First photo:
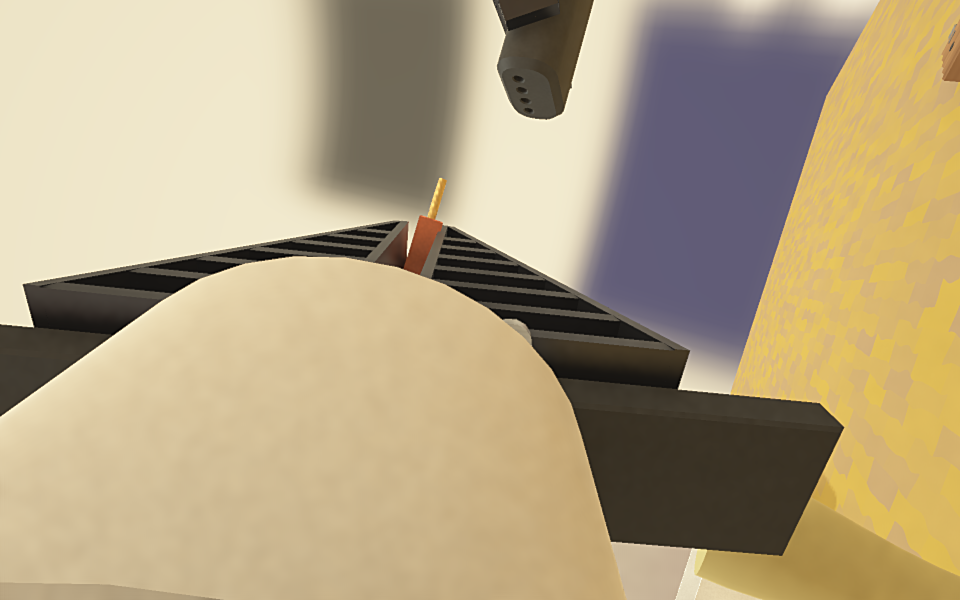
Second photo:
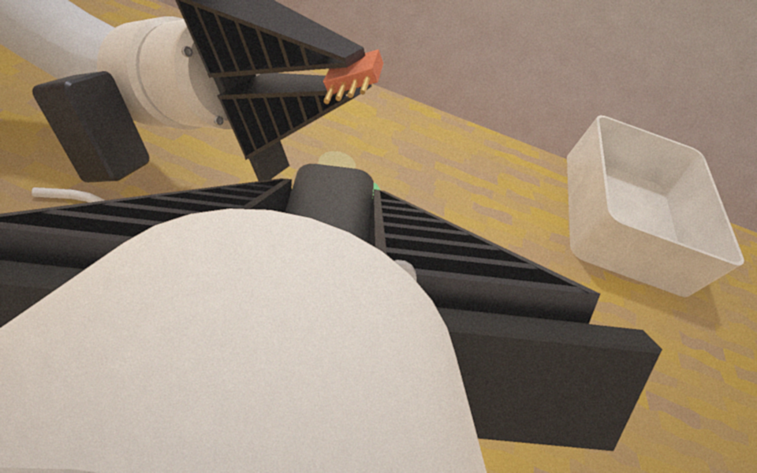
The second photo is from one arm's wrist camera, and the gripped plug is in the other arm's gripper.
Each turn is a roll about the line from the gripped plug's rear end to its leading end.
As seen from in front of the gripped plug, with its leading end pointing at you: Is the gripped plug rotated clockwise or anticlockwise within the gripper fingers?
Anticlockwise
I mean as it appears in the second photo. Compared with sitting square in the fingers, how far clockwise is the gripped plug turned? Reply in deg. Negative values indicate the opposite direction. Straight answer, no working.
-6
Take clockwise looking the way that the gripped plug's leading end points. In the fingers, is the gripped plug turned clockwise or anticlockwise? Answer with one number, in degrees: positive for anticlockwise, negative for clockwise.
-6
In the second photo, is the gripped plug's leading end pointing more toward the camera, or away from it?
Toward
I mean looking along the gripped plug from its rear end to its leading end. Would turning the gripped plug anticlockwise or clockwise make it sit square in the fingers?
Anticlockwise
